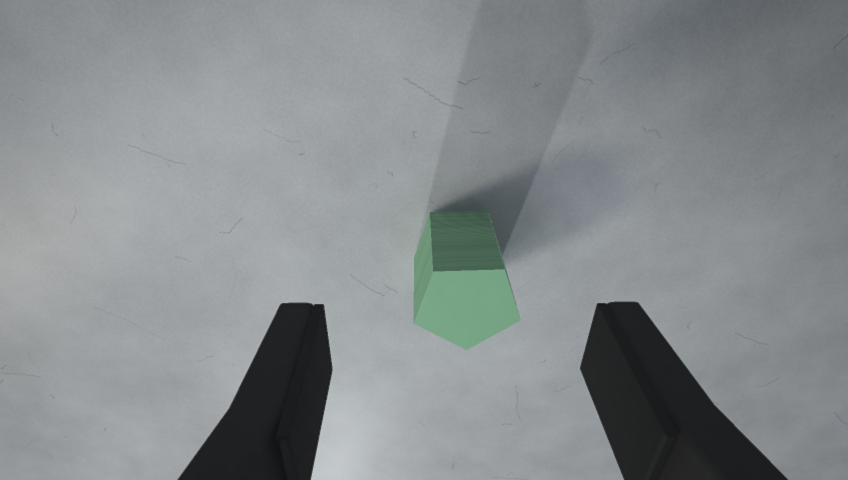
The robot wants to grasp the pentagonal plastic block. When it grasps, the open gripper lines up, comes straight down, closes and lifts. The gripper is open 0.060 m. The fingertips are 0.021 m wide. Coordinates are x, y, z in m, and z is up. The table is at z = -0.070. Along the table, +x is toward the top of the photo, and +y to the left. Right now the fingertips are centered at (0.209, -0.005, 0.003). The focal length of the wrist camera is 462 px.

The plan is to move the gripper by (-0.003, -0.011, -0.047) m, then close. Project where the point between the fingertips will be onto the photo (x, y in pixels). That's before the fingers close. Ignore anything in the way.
(480, 240)

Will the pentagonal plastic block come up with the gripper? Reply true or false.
true
